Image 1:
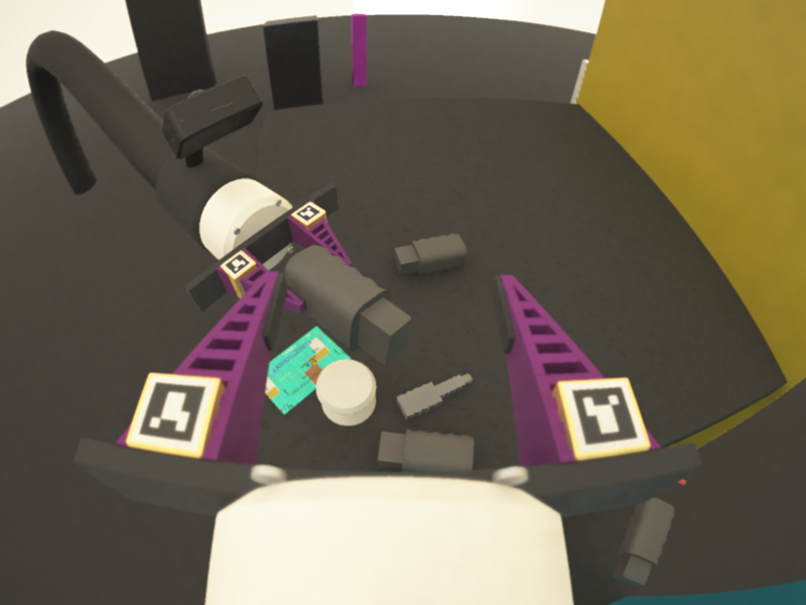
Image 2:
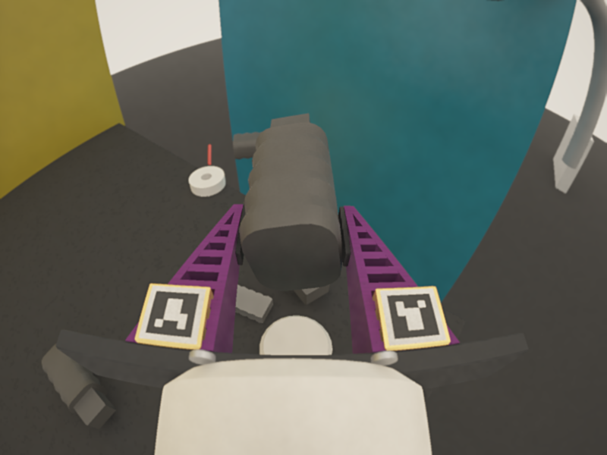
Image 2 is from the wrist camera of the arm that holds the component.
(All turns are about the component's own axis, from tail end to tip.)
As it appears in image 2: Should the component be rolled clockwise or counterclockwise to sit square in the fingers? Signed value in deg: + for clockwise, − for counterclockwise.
12

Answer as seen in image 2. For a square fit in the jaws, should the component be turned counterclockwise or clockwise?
Clockwise

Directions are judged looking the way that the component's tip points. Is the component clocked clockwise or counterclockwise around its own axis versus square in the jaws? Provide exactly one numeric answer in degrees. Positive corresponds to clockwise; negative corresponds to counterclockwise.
-12

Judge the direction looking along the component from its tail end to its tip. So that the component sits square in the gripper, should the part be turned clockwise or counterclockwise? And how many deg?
12° clockwise
